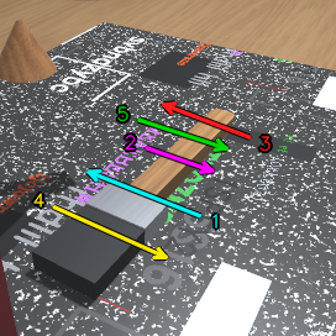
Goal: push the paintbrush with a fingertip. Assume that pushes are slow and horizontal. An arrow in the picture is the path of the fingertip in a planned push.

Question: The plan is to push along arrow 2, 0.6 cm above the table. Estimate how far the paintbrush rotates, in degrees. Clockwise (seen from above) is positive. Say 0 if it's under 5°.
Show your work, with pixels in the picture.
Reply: The push goes from (147, 148) to (211, 170).
In the picture, it goes mostly right.
The center of mass is at (147, 193).
The push's line passes above the center of mass.
Pushing right, above the center of mass, turns it clockwise.
Answer: 23
